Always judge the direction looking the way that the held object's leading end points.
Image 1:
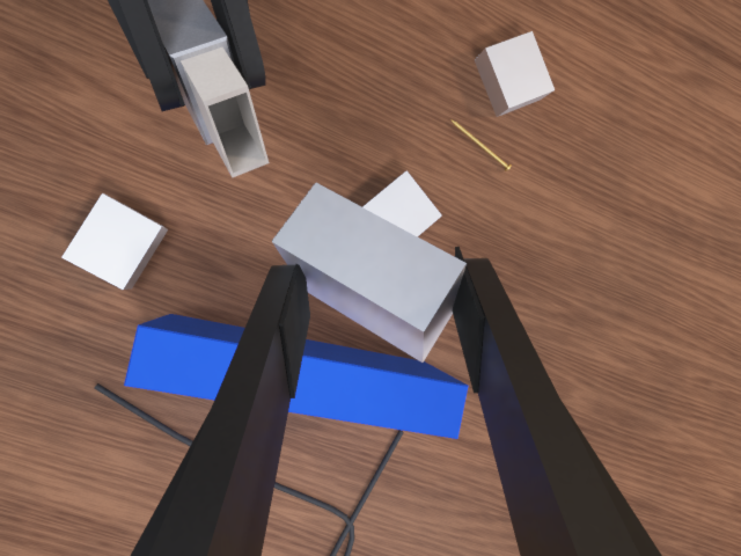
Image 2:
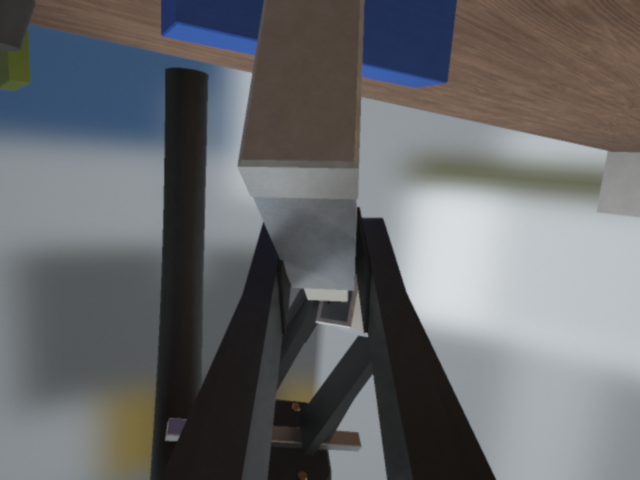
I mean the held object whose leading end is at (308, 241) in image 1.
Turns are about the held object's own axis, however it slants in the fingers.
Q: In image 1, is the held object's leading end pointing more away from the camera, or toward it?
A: away
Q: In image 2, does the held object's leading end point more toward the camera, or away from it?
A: toward
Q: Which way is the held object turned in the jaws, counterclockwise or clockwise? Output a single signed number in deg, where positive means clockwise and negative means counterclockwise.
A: -6.3
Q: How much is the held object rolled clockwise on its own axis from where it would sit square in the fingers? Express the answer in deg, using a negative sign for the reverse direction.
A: -6.3
